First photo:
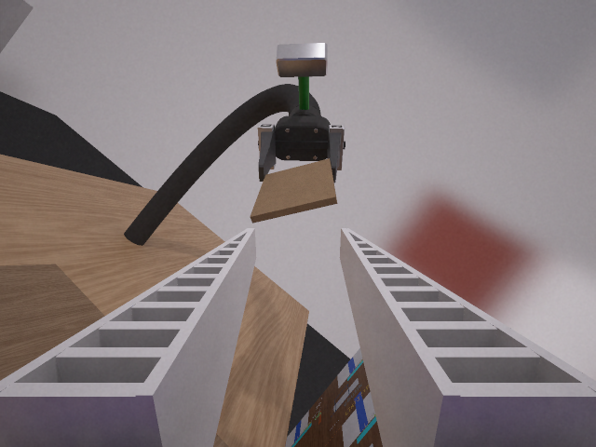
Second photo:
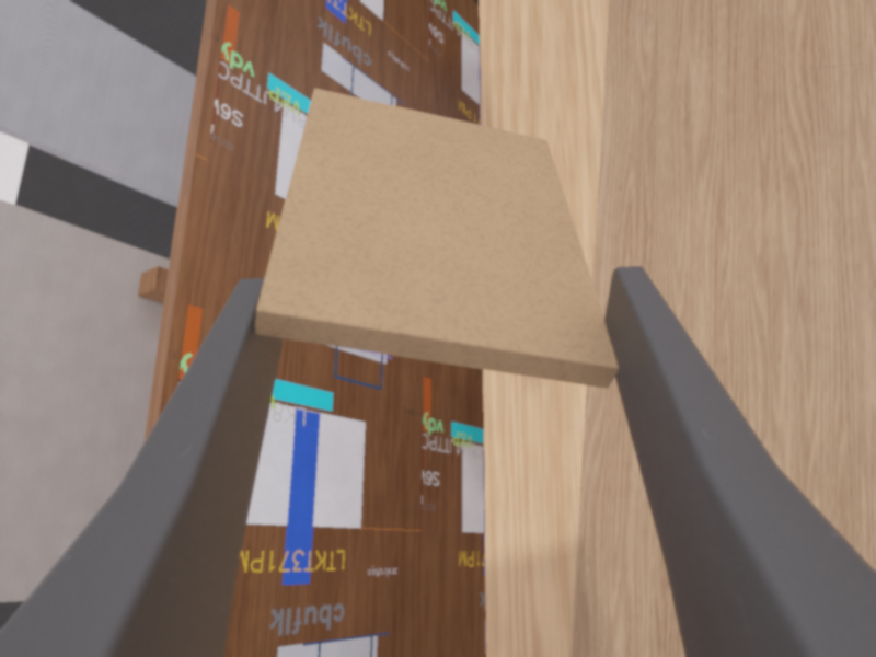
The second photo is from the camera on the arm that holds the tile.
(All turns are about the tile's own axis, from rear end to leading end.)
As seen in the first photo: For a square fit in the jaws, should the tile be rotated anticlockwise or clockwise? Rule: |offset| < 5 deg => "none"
clockwise
